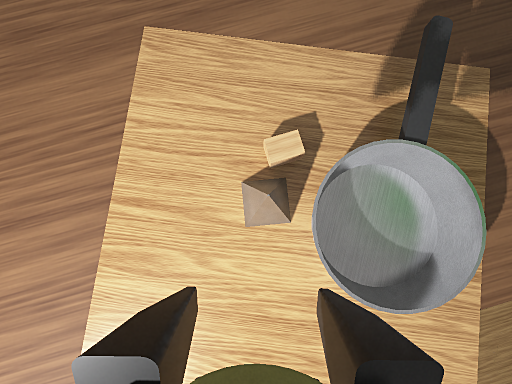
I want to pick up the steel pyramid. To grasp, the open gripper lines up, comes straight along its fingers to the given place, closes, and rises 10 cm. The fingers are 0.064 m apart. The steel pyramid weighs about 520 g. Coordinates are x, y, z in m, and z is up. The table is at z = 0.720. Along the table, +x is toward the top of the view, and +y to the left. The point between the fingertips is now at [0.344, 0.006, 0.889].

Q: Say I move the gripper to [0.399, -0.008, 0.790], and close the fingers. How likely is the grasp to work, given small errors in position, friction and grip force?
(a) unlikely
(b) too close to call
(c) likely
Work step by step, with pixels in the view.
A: Open fingertips: [237, 208] and [308, 208]
Their height above the table: 0.070 m
Way in: clear.
Between the pads: nothing. They close 0.005 m short of it.
Answer: a

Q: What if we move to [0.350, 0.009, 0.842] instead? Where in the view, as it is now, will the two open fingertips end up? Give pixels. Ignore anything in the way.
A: [207, 274] and [299, 275]

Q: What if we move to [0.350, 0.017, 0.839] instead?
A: [196, 273] and [286, 274]

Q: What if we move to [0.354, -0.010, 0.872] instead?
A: [230, 274] and [337, 275]
